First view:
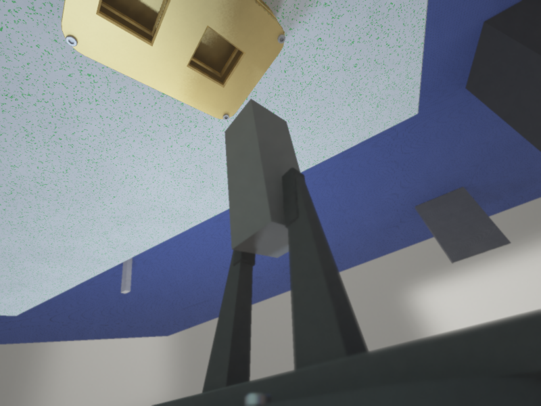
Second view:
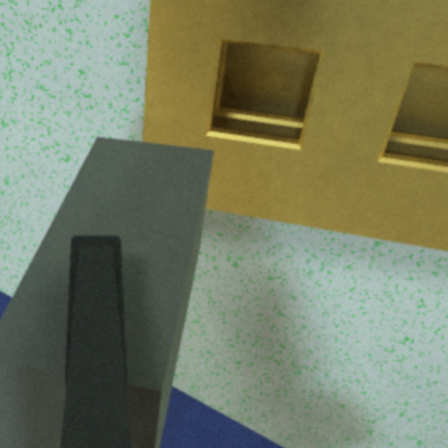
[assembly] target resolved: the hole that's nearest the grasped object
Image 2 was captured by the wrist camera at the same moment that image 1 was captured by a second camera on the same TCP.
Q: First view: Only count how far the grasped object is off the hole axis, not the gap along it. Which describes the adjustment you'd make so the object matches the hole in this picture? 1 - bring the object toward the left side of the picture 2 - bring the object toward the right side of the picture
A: 1
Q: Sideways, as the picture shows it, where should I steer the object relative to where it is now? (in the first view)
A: Further left
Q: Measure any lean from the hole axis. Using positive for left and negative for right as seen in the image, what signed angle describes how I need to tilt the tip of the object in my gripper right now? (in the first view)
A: 6°
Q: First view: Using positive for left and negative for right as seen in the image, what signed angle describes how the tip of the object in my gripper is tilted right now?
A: -6°
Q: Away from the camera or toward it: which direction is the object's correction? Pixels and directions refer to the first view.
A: Toward the camera.
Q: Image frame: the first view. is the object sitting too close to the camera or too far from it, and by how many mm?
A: too far from the camera, 13 mm
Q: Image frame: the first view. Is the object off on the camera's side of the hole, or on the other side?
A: the other side
